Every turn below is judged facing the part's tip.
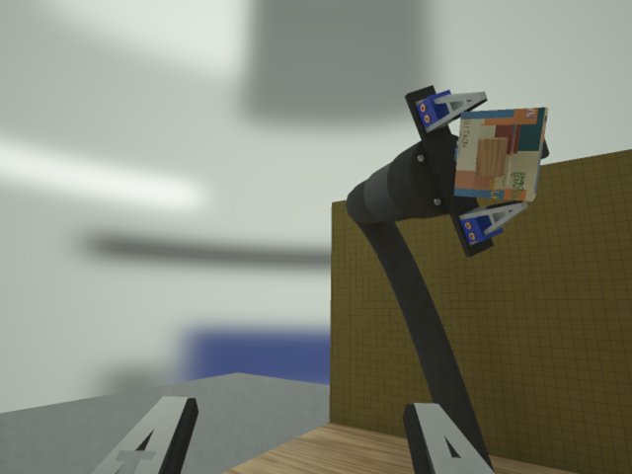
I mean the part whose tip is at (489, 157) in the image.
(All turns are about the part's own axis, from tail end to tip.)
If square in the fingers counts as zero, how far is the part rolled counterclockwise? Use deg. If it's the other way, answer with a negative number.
-24

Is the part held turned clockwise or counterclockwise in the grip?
Clockwise
